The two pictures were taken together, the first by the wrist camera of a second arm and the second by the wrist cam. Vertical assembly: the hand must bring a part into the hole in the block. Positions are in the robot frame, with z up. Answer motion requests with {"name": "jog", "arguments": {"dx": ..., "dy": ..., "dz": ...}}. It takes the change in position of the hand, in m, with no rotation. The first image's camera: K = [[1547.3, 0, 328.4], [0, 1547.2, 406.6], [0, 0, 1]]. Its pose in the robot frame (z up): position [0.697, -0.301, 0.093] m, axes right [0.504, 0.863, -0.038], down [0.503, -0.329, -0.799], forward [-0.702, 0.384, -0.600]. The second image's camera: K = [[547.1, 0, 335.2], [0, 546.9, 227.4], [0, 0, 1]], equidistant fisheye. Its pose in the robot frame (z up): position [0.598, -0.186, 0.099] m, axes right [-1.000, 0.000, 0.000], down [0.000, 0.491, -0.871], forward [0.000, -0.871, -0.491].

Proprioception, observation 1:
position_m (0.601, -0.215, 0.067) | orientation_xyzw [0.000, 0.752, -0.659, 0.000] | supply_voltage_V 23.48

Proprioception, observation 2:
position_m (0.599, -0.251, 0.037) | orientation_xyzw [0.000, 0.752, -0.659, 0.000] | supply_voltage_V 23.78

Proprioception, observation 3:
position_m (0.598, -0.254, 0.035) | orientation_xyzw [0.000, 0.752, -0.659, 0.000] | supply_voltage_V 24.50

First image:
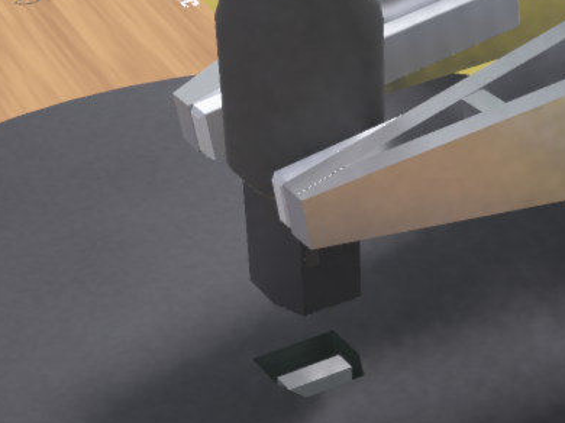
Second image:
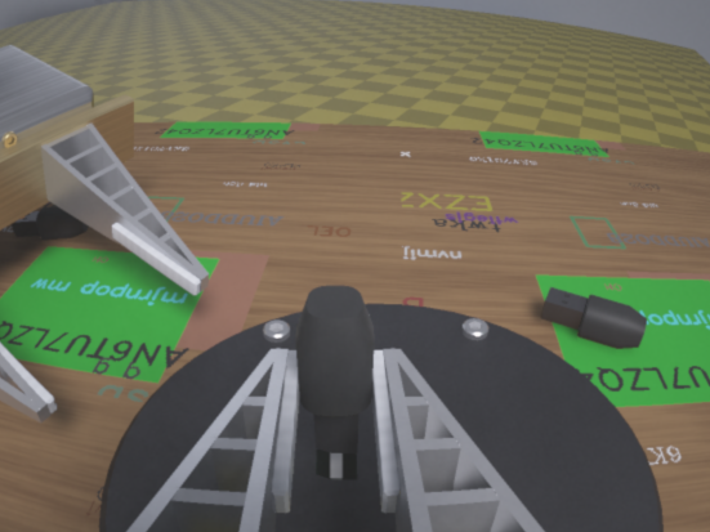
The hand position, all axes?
(0.598, -0.254, 0.035)
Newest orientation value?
[0.000, 0.752, -0.659, 0.000]
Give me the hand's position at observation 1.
(0.601, -0.215, 0.067)
